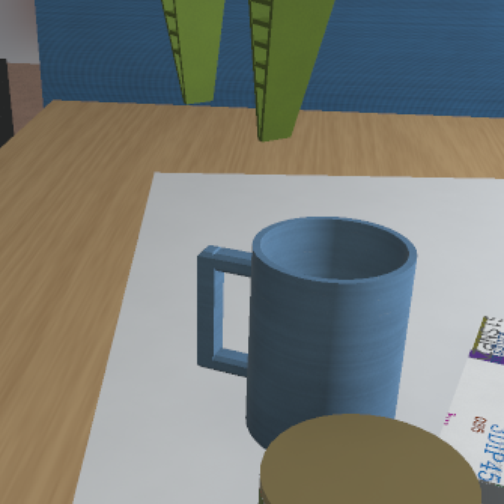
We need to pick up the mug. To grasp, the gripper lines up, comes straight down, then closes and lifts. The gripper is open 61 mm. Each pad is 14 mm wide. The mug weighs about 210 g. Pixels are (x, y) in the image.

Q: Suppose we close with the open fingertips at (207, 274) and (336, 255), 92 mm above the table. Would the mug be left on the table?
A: No.
